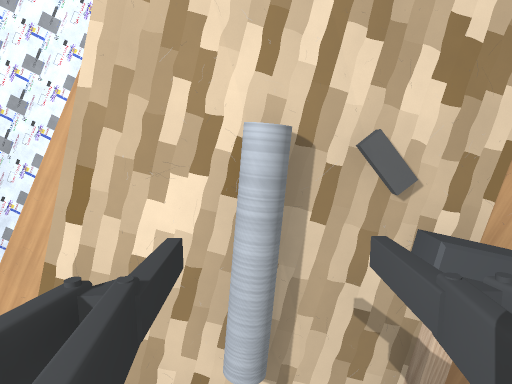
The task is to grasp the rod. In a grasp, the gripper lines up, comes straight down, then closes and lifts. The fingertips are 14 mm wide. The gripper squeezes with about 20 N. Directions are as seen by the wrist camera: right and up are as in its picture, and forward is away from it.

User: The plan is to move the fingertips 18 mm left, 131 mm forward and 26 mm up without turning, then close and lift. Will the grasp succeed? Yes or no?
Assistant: Yes

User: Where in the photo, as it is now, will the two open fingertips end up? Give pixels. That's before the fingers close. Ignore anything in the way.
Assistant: (195, 193) and (295, 192)

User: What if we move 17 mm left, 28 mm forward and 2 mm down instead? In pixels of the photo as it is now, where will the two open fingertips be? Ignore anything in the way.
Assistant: (162, 246) and (320, 245)

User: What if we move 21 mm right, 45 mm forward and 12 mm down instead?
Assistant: (236, 260) and (380, 258)

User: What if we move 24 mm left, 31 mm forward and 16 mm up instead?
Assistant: (151, 212) and (307, 211)

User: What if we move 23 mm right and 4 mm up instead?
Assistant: (233, 245) and (420, 243)
